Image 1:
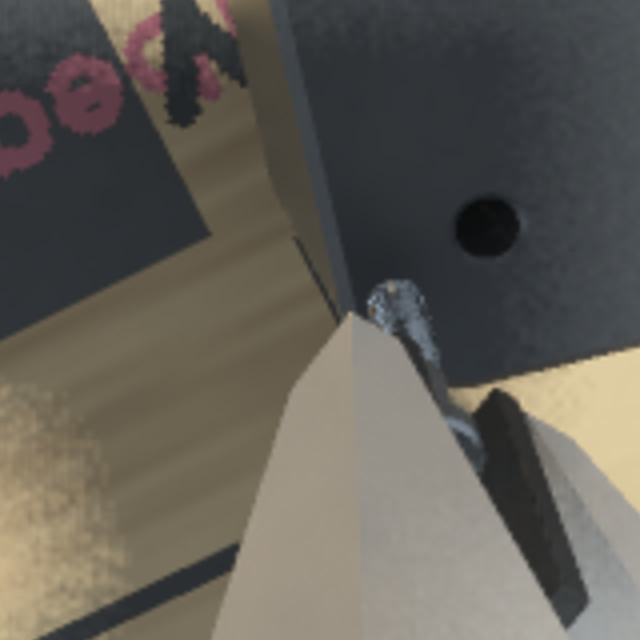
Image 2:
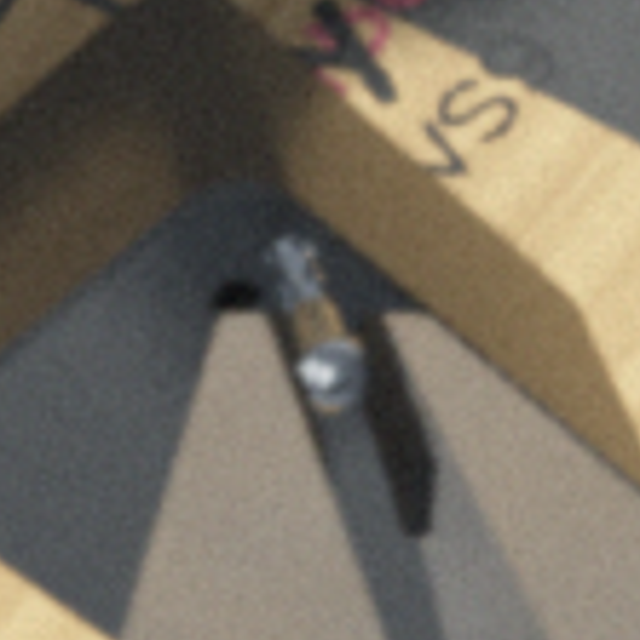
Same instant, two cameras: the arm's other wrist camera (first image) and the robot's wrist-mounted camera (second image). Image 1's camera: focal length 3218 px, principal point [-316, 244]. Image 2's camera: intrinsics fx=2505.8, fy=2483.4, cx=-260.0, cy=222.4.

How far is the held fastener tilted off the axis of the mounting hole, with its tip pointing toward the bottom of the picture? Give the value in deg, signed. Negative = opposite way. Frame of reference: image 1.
-9

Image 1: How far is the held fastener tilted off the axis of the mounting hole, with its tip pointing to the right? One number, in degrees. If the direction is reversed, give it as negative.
+3

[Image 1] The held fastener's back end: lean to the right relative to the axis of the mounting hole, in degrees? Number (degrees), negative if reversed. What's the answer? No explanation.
-3

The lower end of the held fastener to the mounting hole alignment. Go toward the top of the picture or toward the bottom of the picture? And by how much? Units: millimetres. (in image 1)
3 mm up

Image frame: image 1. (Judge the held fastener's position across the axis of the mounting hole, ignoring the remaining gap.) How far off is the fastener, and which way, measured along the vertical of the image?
3 mm toward the bottom
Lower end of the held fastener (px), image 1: [395, 303]
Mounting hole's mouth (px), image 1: [488, 229]
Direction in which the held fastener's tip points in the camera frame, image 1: [0.09, -0.42, 0.90]
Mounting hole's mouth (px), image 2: [237, 301]
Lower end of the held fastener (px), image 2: [290, 256]
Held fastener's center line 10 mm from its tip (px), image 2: [314, 322]
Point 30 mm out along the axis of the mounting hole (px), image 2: [319, 592]
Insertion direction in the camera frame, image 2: [0.00, -0.56, 0.83]
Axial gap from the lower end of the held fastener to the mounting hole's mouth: 3 mm
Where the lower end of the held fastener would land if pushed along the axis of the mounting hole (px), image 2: [283, 235]
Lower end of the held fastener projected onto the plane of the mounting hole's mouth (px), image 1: [387, 290]

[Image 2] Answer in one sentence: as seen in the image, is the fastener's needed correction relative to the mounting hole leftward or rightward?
Its needed correction is leftward.

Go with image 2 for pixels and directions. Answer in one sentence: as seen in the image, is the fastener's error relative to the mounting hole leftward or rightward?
Its error is rightward.
